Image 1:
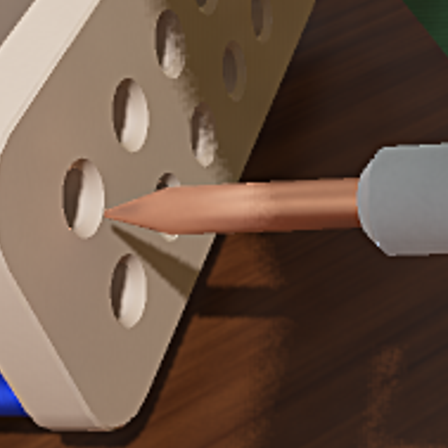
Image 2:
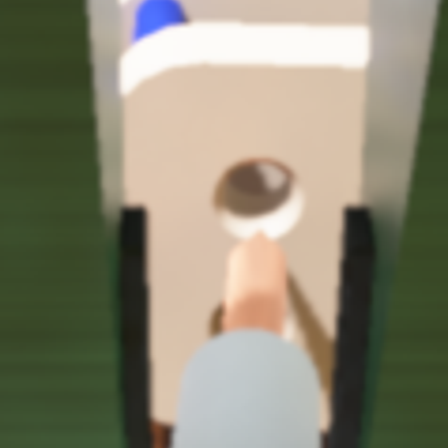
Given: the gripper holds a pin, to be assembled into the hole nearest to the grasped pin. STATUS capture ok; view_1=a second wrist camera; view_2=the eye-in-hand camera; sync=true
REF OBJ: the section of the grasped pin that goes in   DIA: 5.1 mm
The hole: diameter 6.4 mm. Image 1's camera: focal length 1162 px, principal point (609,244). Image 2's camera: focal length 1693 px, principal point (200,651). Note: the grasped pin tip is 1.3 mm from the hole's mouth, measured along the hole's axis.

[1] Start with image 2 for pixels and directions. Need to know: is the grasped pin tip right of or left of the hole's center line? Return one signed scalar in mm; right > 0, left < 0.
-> 0.1
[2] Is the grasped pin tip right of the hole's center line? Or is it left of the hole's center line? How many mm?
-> 0.1 mm right
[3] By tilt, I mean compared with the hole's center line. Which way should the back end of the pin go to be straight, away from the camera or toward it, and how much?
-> Away from the camera, 7 degrees.
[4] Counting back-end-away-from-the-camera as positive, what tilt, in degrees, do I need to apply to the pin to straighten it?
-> 7 degrees
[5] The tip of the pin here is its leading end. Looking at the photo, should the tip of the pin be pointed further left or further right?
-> It should be pointed further left.
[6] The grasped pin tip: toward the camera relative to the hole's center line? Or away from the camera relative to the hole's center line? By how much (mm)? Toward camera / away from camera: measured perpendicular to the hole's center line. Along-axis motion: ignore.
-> 2.6 mm away
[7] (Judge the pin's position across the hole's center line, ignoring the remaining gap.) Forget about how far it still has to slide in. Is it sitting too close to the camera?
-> No
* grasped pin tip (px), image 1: (105,214)
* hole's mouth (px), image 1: (83,198)
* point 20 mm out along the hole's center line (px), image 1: (270,198)
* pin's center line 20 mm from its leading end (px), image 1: (280,206)
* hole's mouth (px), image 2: (257,199)
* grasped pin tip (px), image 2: (260,231)
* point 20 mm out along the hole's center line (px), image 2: (264,315)
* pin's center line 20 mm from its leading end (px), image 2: (254,325)
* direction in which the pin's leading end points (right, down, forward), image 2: [0.05, -0.60, 0.80]
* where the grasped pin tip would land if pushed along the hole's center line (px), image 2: (260,224)
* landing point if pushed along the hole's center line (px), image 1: (93,214)
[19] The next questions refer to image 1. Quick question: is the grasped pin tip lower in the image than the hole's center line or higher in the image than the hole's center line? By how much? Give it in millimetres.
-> 1.7 mm lower
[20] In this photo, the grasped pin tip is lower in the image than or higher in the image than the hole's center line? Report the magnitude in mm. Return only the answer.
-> 1.7 mm lower
